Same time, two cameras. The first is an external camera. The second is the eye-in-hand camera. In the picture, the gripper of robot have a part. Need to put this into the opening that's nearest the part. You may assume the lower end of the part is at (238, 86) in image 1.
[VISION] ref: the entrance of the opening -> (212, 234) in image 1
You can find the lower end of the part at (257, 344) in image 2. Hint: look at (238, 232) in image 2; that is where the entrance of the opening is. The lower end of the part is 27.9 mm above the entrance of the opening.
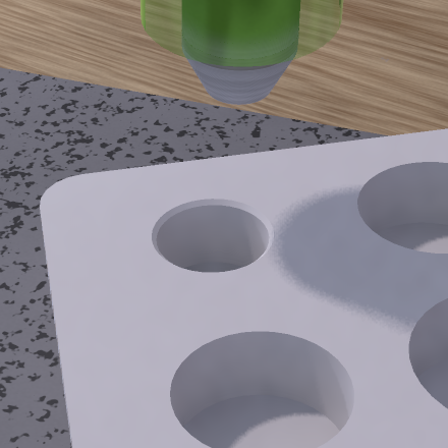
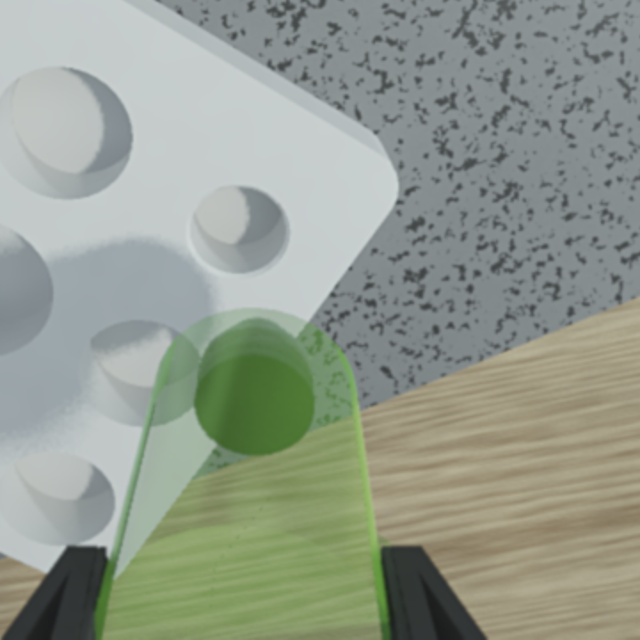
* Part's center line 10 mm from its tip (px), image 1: (239, 41)
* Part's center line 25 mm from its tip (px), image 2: (252, 429)

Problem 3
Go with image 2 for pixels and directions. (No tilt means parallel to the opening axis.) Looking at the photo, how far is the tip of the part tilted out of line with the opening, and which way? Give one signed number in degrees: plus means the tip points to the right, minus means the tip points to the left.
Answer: 3°

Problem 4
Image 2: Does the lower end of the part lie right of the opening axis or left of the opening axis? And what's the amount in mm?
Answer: 4 mm right

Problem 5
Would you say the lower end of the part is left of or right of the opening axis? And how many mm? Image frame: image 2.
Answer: 4 mm right

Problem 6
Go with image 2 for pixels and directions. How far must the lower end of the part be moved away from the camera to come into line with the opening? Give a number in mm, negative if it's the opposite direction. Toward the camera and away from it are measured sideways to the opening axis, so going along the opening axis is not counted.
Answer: -11

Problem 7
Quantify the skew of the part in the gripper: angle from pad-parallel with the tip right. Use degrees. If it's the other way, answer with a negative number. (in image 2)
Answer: +3
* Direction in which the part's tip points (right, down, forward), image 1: [0.04, 0.76, 0.65]
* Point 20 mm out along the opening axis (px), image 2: (237, 276)
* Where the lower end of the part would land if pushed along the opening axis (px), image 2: (255, 275)
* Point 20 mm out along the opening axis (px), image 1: (210, 151)
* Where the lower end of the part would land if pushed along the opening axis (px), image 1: (239, 202)
